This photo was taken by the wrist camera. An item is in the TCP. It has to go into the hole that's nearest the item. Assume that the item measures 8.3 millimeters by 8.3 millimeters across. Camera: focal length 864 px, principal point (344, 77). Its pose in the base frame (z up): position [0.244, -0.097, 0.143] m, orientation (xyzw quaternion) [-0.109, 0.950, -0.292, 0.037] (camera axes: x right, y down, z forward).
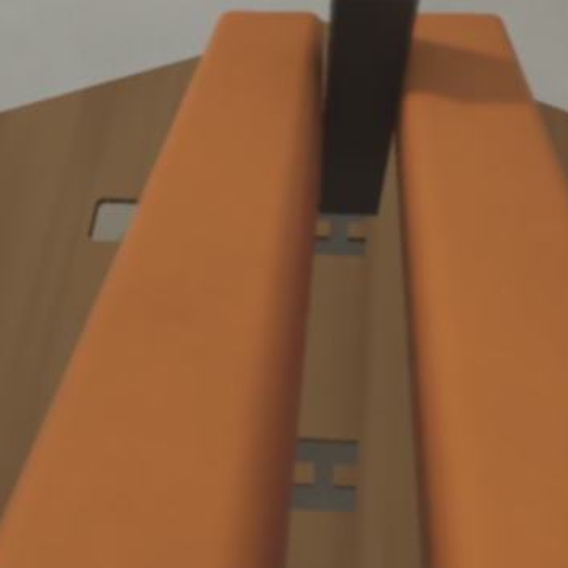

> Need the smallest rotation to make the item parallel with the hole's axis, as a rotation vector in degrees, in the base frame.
[-1, 3, 0]
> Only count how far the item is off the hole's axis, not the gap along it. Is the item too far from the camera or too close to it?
Too far from the camera, by 0.7 mm.
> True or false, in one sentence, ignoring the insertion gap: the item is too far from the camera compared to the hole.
True, it is too far from the camera.
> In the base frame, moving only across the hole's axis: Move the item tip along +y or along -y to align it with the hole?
+y
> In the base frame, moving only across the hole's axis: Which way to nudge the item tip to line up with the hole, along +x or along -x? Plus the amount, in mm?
1.4 mm +x
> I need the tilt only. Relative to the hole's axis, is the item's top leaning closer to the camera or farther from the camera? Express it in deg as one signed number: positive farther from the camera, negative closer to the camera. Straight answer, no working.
0
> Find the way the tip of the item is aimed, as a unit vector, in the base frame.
[0.06, 0.01, -1.00]
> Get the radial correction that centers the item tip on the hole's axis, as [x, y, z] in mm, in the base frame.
[1.4, 1.1, 0.0]
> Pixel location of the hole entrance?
(338, 229)
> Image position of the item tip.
(348, 188)
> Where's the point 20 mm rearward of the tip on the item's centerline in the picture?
(357, 116)
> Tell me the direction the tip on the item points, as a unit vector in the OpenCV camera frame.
[-0.05, 0.56, 0.83]
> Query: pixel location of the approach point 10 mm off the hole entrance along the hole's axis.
(337, 200)
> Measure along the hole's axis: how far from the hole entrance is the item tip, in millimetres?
12.5 mm
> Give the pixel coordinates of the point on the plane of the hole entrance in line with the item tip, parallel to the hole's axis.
(349, 224)
